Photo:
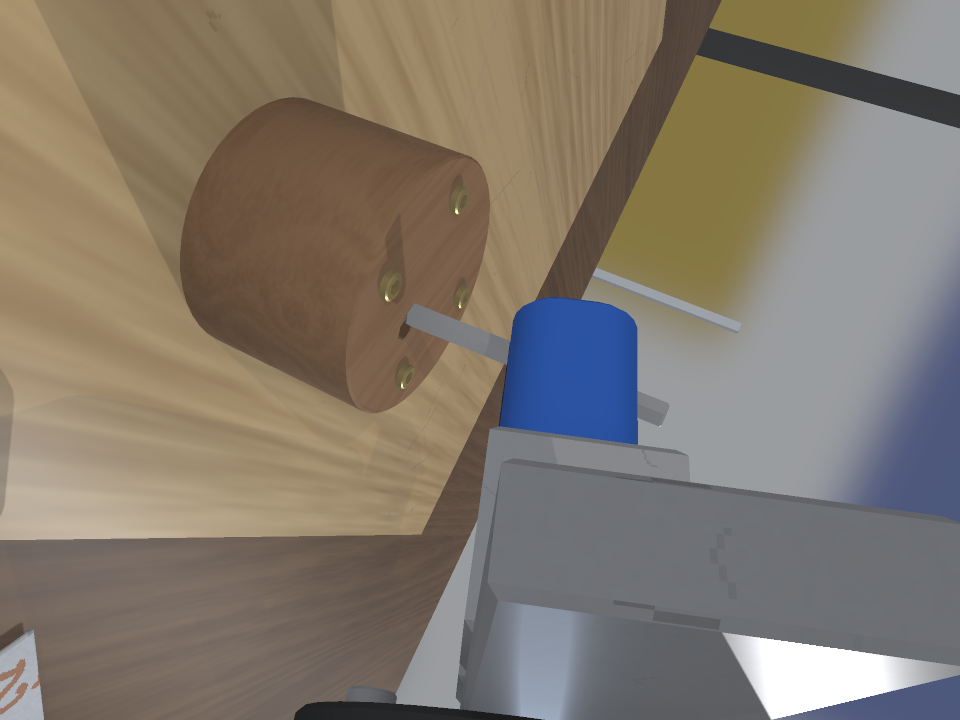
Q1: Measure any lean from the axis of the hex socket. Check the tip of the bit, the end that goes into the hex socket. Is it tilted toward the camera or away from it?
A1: Away from it

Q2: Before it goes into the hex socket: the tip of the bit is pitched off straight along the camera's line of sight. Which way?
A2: Away from the lens

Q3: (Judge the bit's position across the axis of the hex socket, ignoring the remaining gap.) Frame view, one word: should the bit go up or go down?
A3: down

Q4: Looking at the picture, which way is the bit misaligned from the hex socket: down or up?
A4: Up

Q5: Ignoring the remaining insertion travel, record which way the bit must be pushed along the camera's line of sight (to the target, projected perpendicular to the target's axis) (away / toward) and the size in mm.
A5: Away, 5 mm

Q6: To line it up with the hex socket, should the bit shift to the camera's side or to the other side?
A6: the other side

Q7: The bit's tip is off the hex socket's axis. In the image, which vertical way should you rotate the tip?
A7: Up
